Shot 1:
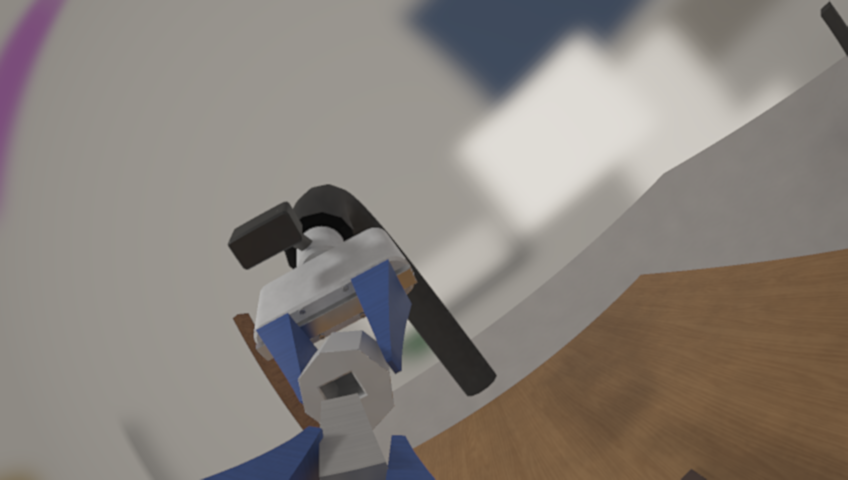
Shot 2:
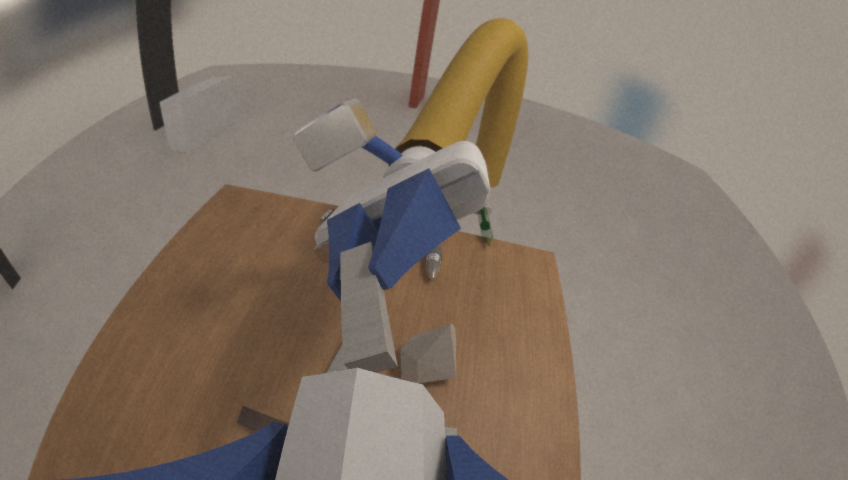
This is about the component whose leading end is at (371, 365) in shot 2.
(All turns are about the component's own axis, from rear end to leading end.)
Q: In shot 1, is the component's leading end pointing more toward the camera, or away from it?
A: away
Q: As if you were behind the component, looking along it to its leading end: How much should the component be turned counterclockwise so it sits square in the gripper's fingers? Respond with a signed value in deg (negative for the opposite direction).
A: -15
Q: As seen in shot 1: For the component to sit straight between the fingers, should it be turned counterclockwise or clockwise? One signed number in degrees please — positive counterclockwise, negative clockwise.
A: -15
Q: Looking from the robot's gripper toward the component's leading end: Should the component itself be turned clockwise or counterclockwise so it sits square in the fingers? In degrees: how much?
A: clockwise, 15°
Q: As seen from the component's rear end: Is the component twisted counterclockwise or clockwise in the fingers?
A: counterclockwise
